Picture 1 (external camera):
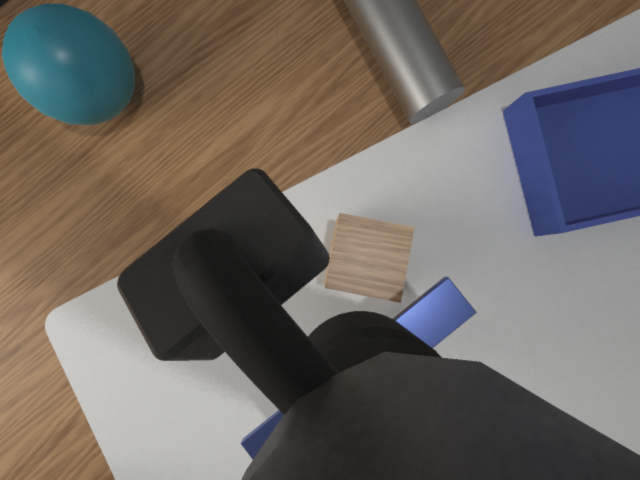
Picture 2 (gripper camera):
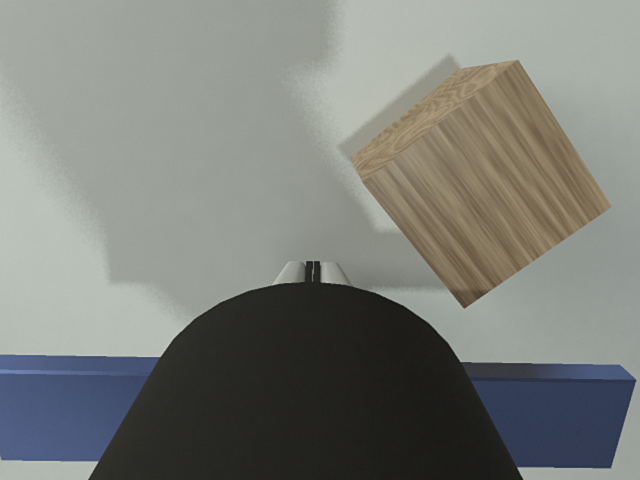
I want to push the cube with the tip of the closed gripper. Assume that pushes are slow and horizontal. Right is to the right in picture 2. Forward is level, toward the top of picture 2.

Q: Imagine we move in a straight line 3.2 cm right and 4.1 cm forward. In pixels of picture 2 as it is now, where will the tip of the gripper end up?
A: (414, 160)

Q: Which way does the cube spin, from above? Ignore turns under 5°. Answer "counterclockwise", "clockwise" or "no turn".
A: clockwise
